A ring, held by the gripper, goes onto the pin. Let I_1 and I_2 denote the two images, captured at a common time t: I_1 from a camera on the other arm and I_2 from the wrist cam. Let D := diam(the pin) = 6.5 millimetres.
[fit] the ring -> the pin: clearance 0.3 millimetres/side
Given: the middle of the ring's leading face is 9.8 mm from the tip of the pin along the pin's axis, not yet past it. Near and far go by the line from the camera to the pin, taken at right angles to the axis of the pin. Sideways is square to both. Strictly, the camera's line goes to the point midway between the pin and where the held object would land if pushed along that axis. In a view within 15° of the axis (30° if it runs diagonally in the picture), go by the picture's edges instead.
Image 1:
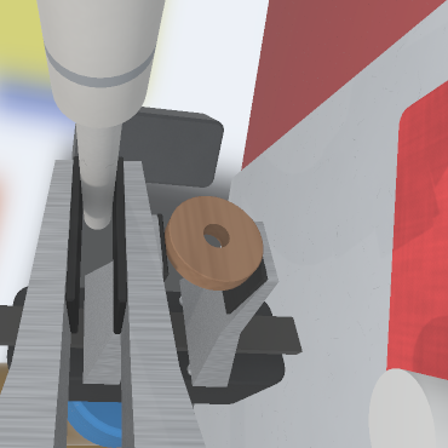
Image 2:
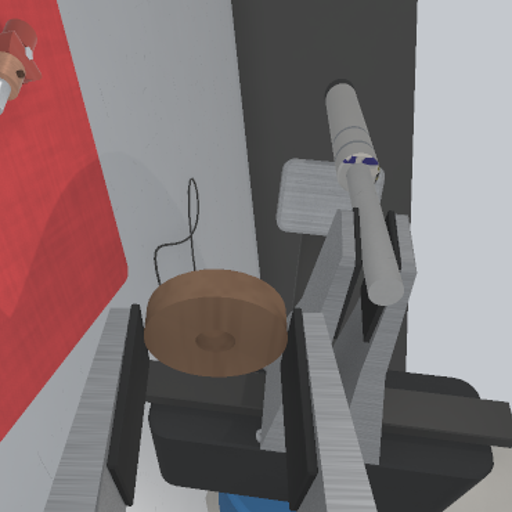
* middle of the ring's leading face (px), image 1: [216, 235]
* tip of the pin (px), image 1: [97, 216]
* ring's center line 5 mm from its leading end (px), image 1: [210, 244]
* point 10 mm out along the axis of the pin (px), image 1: [97, 227]
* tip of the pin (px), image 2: [386, 292]
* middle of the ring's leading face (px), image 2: [216, 314]
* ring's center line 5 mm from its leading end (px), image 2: [215, 336]
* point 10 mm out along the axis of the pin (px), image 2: [393, 325]
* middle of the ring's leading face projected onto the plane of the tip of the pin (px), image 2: [222, 283]
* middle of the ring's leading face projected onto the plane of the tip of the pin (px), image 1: [227, 225]
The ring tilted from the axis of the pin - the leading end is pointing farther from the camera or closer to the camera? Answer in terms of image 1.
farther
